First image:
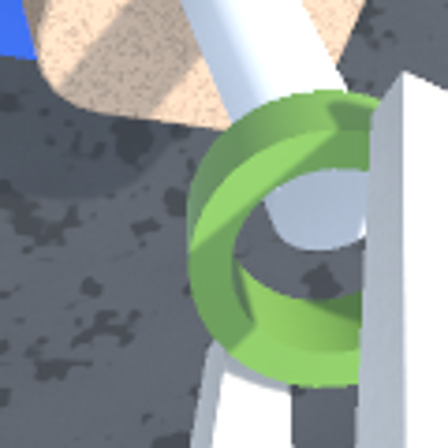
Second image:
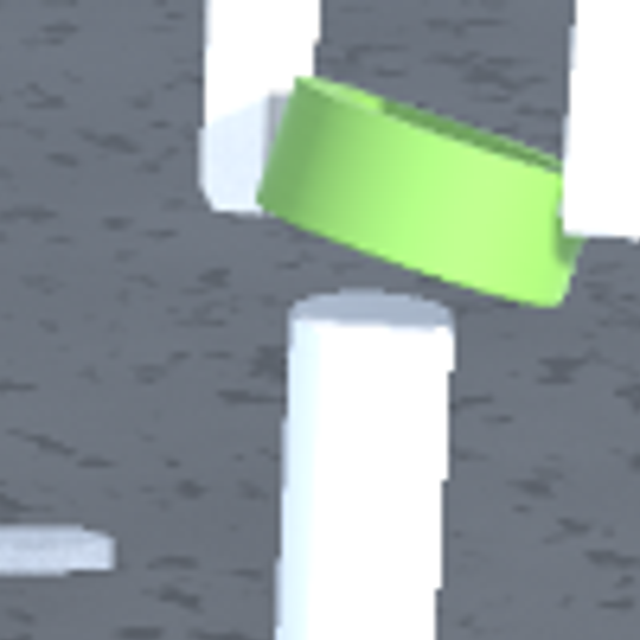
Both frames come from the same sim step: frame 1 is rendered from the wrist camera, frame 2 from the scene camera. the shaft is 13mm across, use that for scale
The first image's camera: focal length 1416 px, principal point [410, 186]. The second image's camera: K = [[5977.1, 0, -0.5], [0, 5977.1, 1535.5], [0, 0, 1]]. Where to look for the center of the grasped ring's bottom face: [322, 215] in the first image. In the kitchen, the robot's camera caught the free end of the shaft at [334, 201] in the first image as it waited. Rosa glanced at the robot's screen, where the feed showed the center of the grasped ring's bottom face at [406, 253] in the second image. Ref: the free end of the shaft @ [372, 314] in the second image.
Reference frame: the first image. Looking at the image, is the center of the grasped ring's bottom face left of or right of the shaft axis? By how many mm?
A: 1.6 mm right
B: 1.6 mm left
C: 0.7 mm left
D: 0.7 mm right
B

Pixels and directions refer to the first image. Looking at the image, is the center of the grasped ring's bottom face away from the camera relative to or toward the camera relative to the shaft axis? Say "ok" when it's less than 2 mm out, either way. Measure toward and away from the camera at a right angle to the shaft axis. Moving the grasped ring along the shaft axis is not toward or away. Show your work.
The first image: leading end at [322, 215], shaft at [334, 201]
The second image: leading end at [406, 253], shaft at [372, 314]
Let g be the gap along the axis, d the offset away from the first image's camera, and s the offset to the right in the first image
s ≈ -1.6 mm
In the first image it looks 0.7 mm out along the axis: 0.7 g + 0.72 d + 0.01 s = 0.7
In the second image it looks 4.9 mm out along the axis: 0.96 g - 0.09 d - 0.26 s = 4.9
Solving: g = 4.4 mm, d = -3.3 mm
Answer: Toward

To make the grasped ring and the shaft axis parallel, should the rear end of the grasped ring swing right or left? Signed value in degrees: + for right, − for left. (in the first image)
+4

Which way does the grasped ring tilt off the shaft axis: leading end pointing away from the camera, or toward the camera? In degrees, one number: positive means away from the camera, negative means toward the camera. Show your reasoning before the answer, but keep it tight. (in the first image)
Leading end at [322, 215]
10 mm back along its center line: [334, 262]
If it were straight, that would be at [353, 284]
The difference has a component of 23.9 px toward the camera
At about 7.49 px/mm, that's 23.9 / 7.49 = 3.2 mm
Its rear end leans asin(3.2 / 10) = 19° that way, so its leading end points away from the camera
Answer: +19

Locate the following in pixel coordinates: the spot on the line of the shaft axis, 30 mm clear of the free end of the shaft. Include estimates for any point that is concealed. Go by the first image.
[438, 422]

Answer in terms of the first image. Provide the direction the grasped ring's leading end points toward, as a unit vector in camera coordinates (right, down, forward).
[-0.17, -0.41, 0.90]

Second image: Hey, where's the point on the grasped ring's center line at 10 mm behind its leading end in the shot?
[448, 133]

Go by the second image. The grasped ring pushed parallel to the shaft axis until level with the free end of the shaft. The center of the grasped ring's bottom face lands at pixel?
[403, 306]

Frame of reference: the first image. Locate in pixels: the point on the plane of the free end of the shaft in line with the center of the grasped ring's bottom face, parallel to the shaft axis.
[309, 187]
